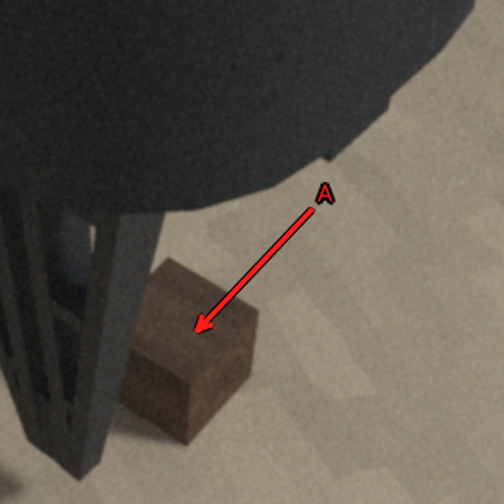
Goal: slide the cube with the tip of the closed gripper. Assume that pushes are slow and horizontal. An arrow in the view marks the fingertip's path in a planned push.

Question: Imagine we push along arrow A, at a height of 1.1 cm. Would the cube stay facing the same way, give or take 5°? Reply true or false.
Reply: true
